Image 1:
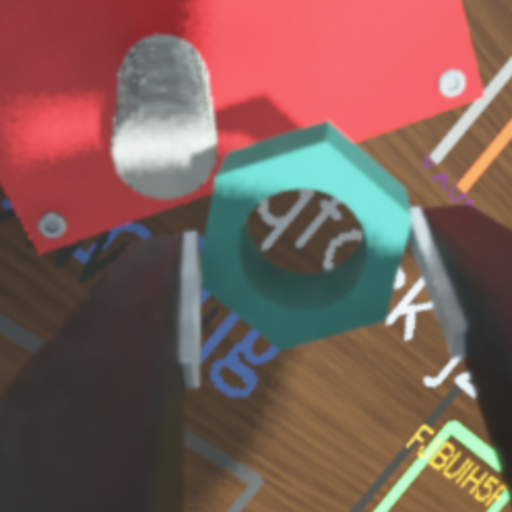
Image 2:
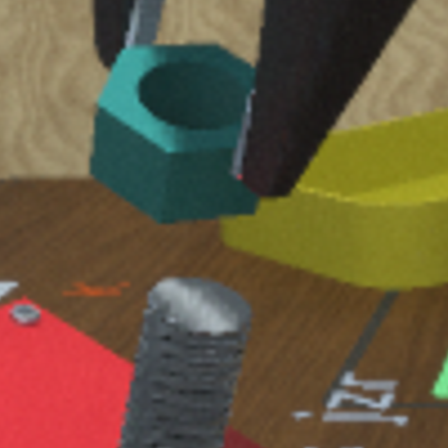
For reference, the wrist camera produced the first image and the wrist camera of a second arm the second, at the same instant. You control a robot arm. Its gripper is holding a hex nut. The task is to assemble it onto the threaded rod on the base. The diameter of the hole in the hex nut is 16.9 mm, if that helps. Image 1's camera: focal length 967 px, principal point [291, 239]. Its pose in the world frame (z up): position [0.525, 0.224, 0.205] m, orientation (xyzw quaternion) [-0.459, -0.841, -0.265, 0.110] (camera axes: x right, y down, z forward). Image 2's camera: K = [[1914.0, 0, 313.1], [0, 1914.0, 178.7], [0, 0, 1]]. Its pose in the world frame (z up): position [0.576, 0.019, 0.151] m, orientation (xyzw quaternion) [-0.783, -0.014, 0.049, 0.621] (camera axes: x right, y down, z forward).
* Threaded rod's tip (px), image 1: [164, 154]
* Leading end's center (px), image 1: [306, 218]
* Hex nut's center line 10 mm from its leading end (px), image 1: [303, 241]
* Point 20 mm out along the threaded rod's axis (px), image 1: [165, 216]
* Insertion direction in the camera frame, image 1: [-0.12, -0.48, 0.87]
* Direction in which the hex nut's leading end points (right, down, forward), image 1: [0.05, -0.33, 0.94]
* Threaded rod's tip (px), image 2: [201, 302]
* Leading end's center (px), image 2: [182, 166]
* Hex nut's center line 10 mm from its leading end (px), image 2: [190, 114]
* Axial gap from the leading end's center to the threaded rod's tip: 11.8 mm
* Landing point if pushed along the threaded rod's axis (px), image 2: [168, 234]
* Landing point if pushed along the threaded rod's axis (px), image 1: [296, 182]
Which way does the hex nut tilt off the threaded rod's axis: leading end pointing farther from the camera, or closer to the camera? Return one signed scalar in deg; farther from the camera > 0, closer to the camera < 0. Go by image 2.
+14
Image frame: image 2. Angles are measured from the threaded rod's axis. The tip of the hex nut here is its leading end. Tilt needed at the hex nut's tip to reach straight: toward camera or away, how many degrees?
Toward, 14°
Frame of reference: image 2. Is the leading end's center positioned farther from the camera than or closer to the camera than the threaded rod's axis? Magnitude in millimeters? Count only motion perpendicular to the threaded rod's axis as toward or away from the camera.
Farther, 19.3 mm
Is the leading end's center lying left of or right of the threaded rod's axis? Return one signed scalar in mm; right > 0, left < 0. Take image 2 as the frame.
-6.9
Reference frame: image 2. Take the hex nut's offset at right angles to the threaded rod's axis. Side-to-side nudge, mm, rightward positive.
6.9 mm
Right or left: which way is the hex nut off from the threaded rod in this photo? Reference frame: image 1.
It's off to the right.
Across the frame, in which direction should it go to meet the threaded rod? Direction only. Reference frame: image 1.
left
